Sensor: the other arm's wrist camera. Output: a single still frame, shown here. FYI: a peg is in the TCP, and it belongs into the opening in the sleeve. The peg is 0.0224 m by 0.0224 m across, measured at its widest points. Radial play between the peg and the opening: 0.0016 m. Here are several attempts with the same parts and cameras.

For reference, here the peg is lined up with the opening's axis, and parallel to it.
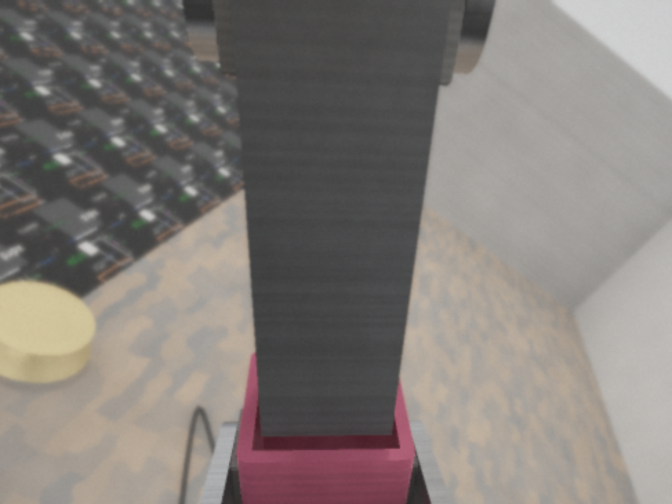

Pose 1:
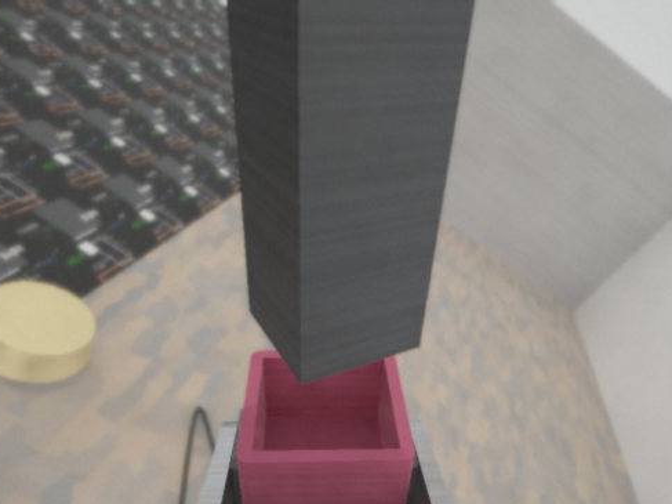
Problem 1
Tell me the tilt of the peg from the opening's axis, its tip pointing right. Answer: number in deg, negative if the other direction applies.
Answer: 0
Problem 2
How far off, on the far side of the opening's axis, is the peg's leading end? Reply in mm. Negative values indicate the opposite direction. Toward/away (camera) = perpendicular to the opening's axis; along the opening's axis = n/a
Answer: 1.9
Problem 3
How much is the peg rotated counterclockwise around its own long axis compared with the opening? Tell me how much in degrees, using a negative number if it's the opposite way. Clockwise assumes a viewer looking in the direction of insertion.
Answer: 26

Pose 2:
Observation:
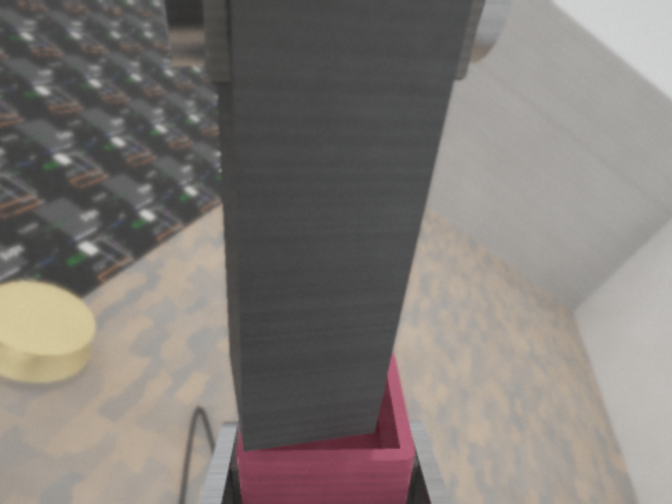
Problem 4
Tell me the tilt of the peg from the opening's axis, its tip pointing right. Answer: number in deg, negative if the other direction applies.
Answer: -3
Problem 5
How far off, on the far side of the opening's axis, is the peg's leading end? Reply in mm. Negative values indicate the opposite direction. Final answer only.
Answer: -2.4
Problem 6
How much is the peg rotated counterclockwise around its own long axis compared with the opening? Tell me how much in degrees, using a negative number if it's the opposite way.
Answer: 12

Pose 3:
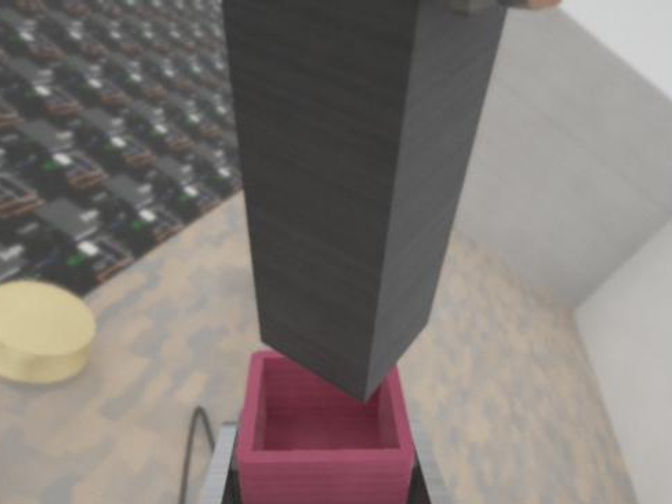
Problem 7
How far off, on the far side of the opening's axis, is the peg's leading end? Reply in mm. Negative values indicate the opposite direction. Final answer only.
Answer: 5.2

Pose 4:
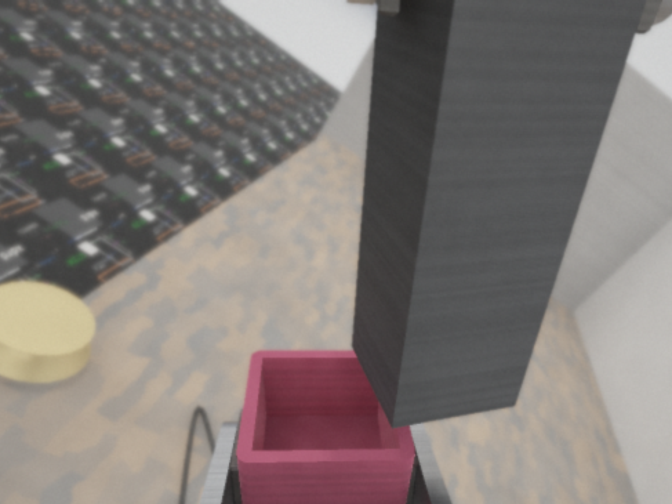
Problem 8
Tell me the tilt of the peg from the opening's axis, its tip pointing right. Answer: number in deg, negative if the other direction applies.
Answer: 0
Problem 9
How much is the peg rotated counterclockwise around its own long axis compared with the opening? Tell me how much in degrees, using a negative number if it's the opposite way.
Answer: 13

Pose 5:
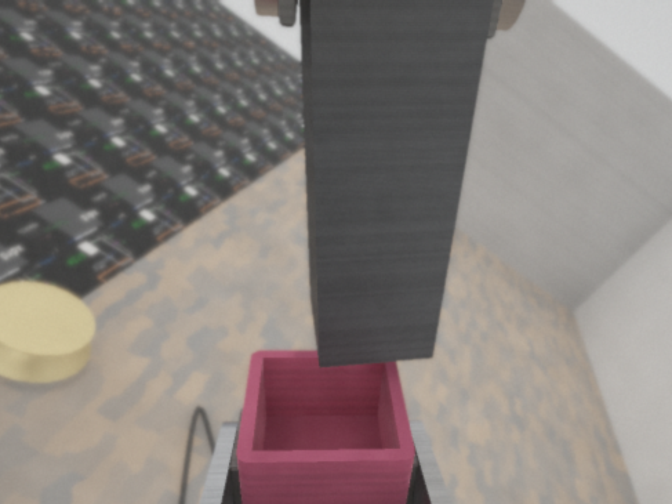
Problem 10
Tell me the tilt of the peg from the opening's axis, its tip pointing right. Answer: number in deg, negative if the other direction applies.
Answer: 2
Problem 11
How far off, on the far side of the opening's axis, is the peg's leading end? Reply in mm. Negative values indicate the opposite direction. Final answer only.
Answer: 16.4
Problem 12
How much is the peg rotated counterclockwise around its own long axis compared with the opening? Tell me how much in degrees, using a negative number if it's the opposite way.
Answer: 5

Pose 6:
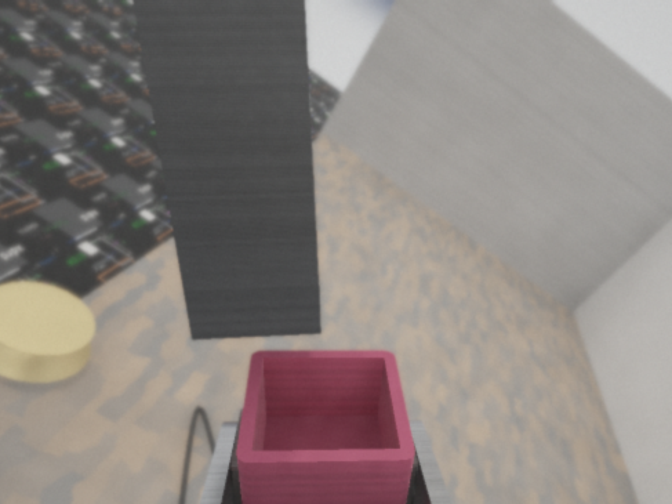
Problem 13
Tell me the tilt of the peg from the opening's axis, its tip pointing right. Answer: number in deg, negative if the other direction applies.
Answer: 3
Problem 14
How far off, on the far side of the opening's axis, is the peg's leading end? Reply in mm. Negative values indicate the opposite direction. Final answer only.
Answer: 12.0
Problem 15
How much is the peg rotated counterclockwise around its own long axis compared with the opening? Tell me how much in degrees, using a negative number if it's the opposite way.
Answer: 0

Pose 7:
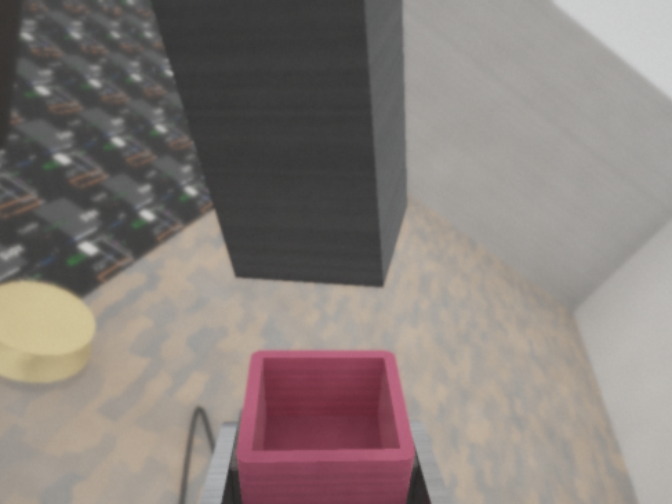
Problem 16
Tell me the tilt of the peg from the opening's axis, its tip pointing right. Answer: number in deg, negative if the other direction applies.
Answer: 9
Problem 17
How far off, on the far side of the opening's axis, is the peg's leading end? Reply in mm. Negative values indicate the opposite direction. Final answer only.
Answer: 2.2
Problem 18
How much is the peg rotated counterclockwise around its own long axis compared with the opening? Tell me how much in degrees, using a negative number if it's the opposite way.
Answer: -17
